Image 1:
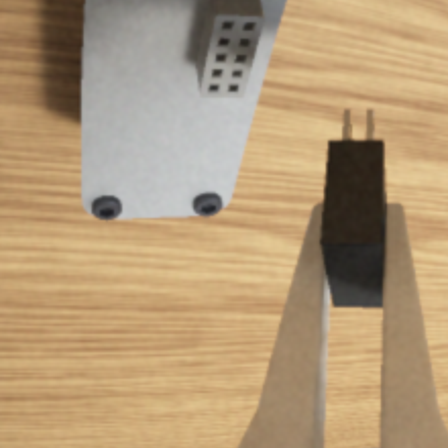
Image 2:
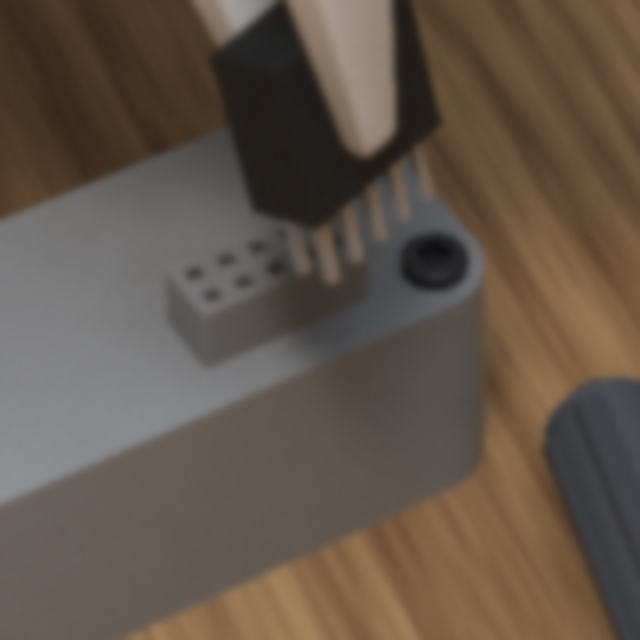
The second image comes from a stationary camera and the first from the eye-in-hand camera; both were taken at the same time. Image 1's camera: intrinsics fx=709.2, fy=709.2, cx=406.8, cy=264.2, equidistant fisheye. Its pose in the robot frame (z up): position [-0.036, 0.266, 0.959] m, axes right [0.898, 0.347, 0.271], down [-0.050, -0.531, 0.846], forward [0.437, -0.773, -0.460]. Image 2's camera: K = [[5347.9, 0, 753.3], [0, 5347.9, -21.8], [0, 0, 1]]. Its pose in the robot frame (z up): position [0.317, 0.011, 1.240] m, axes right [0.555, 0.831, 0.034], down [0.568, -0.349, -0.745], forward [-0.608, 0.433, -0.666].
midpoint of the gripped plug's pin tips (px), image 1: x=361, y=140
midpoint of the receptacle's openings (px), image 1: x=230, y=58
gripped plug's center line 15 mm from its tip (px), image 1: x=357, y=218
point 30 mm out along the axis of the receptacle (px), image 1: x=256, y=202
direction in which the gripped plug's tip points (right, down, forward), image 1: [0.00, -0.87, 0.50]
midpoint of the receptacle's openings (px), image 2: x=266, y=256
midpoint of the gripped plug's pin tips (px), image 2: x=365, y=234
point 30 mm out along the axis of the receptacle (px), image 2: x=257, y=28
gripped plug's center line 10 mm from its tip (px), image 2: x=342, y=146
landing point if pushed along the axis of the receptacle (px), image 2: x=368, y=372
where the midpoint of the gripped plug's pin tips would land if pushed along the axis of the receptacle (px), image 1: x=336, y=61
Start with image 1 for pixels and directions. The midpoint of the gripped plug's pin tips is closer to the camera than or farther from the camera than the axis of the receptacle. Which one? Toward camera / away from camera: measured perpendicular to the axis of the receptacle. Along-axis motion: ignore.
farther
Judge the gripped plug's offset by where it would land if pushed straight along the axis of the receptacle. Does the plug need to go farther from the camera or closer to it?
Closer to the camera, by 7.1 mm.
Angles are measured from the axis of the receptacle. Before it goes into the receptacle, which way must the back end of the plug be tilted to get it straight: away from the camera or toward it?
The back end must be tilted 2° away from the camera.
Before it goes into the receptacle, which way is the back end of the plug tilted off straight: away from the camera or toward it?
The back end is tilted 2° toward the camera.
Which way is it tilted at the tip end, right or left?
right
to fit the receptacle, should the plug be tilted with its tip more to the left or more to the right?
left
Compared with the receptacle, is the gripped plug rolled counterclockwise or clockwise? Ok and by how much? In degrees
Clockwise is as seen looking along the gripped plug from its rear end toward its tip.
21° counterclockwise
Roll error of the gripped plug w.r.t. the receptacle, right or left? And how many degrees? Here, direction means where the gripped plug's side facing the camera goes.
21° left
